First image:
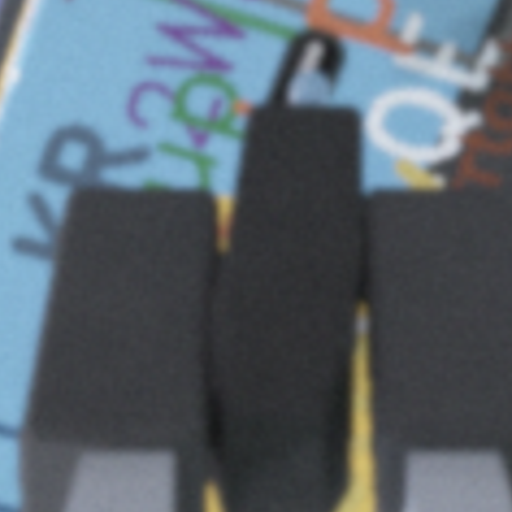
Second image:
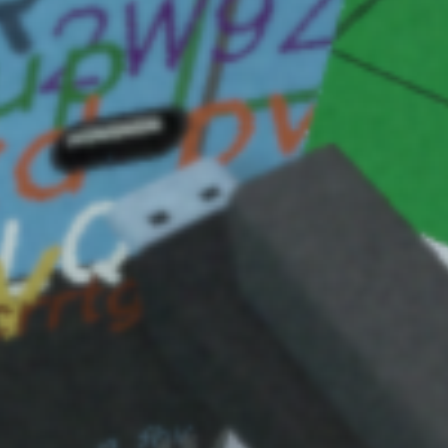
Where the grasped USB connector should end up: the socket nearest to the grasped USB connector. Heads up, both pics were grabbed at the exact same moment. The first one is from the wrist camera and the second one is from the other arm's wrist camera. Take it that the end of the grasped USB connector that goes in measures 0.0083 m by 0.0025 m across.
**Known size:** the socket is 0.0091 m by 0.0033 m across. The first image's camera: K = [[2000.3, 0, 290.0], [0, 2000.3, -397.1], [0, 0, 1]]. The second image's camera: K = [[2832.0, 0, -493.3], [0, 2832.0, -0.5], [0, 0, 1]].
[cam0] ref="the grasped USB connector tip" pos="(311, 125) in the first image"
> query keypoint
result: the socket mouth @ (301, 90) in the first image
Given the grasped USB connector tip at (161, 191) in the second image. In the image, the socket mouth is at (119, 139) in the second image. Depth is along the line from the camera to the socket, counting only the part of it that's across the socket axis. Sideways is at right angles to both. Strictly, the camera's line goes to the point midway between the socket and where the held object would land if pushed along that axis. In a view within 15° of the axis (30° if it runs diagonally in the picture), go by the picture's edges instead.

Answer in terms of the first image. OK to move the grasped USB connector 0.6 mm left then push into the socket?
No. Swing the grasped USB connector's tail end 3.5° right, pivoting on its leading end. Turn it 19.4° clockwise, as seen from its tail end. Then make that move, and push it straight in.
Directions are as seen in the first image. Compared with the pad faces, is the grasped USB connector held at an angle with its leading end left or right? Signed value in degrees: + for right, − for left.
3.6
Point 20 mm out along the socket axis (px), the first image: (302, 257)
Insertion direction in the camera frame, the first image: [0.00, -0.27, 0.96]
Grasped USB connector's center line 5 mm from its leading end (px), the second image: (201, 235)
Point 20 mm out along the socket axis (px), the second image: (281, 338)
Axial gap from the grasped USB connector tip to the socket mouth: 5.0 mm
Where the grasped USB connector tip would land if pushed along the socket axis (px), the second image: (123, 145)
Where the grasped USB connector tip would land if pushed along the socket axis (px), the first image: (310, 88)
